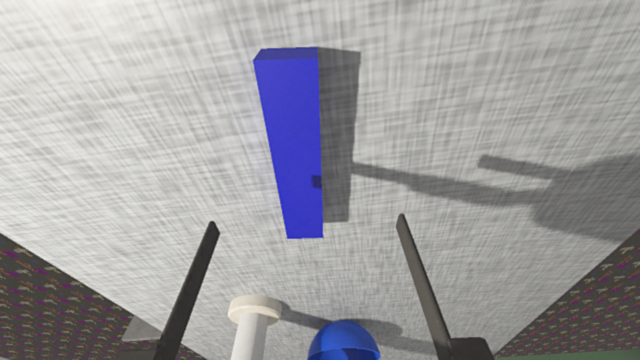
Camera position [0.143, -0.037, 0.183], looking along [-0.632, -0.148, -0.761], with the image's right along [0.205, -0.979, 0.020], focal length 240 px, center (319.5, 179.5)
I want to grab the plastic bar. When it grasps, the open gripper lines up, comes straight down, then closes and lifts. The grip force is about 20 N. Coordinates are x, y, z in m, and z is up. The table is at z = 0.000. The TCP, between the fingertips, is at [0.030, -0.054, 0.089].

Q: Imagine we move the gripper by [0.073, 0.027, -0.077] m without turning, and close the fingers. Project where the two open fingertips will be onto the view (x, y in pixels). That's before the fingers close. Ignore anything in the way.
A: [202, 55] and [371, 47]

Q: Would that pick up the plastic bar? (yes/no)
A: yes
